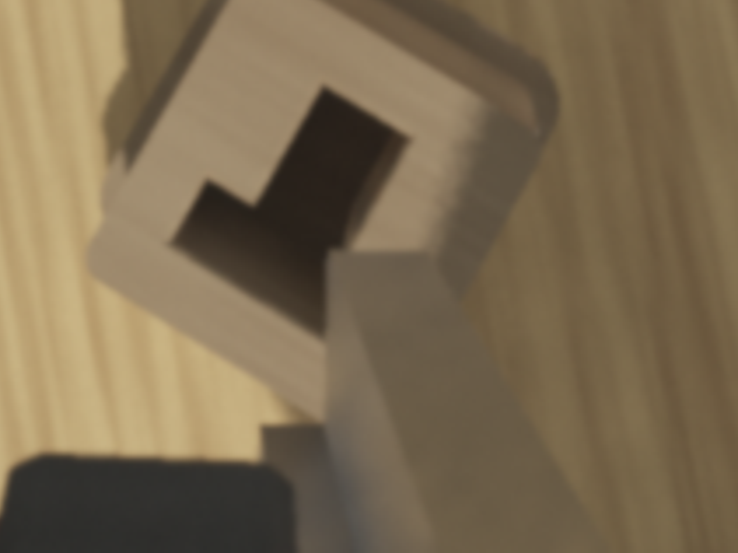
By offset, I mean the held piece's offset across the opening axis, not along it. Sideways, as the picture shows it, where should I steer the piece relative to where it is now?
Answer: Further left
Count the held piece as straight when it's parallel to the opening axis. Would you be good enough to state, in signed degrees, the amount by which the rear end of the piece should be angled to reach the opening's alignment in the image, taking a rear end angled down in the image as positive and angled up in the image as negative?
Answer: +3.1°
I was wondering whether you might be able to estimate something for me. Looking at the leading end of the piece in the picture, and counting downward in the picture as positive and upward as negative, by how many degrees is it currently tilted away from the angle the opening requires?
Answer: +3.1°
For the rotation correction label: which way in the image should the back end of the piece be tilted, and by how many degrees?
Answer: Left, 7.6°
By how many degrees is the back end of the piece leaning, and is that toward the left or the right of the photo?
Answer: 7.6°, toward the right.
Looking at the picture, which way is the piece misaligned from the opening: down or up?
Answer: Down
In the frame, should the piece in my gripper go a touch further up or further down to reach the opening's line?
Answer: up
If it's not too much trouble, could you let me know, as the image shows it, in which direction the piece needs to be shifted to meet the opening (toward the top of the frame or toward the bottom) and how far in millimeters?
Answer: Toward the top of the frame, 4.3 mm
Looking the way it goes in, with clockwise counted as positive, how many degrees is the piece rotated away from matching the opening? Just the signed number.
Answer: -28.8
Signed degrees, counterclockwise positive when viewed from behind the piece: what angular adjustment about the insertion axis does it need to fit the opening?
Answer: -28.8
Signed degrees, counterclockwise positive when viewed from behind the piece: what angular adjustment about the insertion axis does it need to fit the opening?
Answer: -28.8
